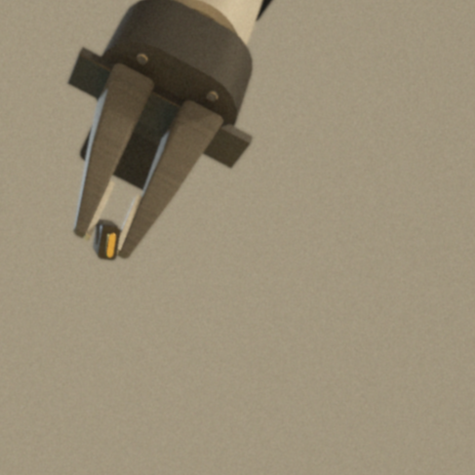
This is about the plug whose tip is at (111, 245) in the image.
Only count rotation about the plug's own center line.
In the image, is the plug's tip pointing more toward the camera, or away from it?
Toward
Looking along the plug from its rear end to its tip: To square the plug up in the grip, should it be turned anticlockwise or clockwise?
Anticlockwise
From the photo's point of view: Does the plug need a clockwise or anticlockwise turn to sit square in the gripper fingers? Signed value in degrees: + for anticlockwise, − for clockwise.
-18
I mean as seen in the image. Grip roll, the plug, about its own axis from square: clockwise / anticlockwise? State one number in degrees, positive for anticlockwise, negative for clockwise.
18
